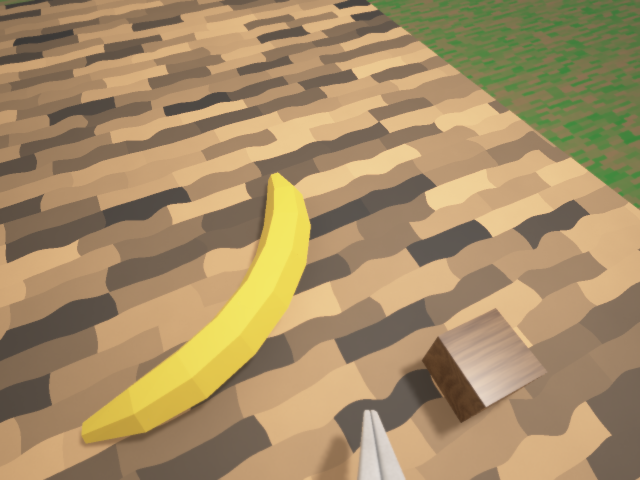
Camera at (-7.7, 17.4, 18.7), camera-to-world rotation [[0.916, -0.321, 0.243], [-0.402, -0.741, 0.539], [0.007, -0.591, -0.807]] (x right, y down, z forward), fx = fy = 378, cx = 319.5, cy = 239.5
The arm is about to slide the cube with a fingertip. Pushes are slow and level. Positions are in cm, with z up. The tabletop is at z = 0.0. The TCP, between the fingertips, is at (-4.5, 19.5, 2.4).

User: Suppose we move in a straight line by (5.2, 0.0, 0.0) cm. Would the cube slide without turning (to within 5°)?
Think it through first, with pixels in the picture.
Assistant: The push goes from (369, 417) to (475, 364).
In the picture, it goes mostly right.
The center of mass is at (478, 365). Projected to the push's height, it's at (485, 359).
The push's line passes through the center of mass.
Pushing right, through the center of mass, slides it with almost no turn.
Answer: Yes.

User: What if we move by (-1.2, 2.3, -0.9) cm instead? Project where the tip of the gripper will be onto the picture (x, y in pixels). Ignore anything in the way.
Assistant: (317, 382)

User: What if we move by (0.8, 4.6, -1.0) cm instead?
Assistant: (337, 323)

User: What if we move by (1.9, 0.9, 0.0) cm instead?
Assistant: (398, 377)
